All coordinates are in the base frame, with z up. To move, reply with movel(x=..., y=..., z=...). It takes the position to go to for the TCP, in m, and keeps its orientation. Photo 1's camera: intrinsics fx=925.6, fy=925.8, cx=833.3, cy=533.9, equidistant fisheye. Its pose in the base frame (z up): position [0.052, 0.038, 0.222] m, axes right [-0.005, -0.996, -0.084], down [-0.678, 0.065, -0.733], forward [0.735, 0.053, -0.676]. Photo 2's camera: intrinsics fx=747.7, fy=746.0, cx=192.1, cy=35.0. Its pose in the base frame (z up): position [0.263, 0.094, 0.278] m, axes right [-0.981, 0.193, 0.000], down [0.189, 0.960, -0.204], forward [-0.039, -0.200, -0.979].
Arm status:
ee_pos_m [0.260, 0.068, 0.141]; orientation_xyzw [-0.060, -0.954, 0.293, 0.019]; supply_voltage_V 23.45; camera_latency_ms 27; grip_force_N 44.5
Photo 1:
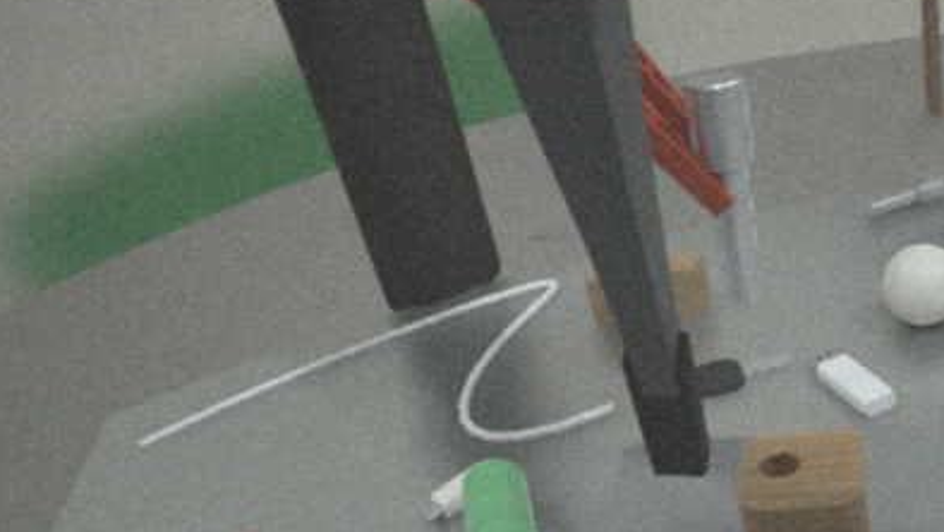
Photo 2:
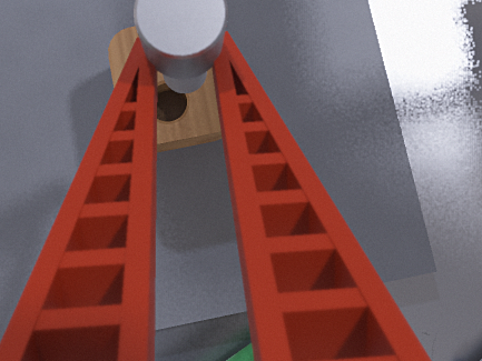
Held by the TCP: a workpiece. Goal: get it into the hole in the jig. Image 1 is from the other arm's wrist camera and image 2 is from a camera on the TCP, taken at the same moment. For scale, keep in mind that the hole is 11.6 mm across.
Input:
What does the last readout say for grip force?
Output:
44.5 N

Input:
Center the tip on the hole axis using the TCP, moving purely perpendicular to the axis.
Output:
movel(x=0.266, y=0.067, z=0.141)
